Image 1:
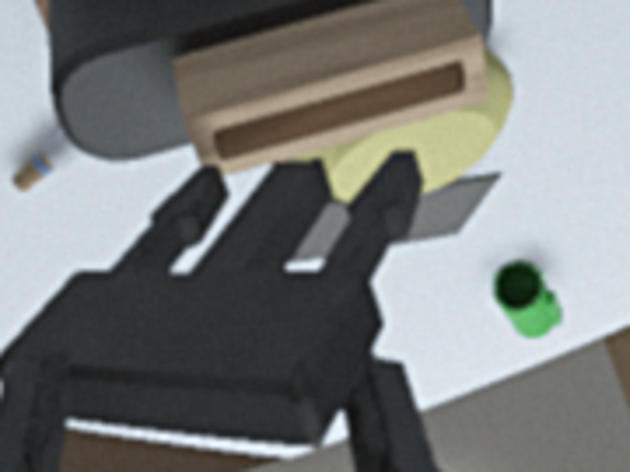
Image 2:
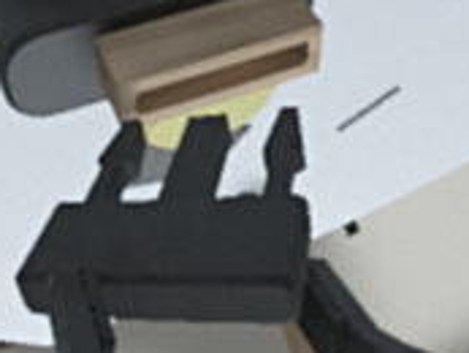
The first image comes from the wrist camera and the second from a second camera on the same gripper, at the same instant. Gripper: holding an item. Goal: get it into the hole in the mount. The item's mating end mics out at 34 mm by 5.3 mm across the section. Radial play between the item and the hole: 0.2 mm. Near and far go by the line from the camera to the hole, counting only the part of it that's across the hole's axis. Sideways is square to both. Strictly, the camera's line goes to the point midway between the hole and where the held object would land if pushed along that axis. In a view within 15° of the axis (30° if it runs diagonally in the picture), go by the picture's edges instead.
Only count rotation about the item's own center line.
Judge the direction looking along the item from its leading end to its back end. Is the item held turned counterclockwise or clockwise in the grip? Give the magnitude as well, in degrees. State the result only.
Clockwise, 23°

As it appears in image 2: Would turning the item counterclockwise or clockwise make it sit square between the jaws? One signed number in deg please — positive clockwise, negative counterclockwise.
23

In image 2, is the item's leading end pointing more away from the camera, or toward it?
Away
